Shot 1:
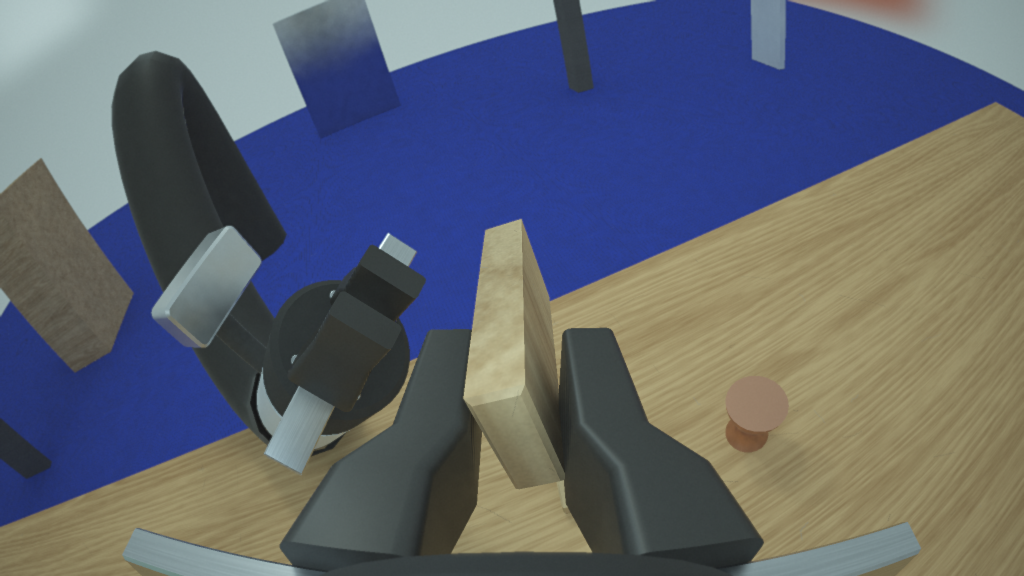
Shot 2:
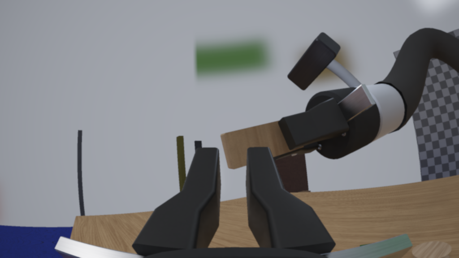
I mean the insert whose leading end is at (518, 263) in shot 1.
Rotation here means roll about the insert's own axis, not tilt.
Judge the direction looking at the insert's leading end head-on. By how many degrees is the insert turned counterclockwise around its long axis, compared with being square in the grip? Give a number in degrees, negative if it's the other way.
-18
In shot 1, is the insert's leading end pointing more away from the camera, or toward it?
Away
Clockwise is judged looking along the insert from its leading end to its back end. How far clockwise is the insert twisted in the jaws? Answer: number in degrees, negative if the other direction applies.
18
